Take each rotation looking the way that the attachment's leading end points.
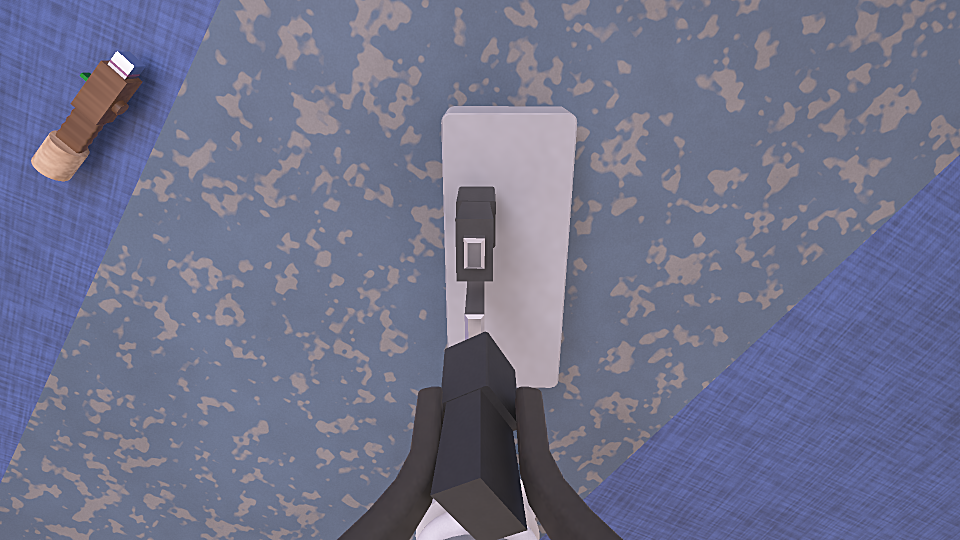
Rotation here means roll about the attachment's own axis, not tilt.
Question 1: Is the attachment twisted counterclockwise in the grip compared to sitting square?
Yes
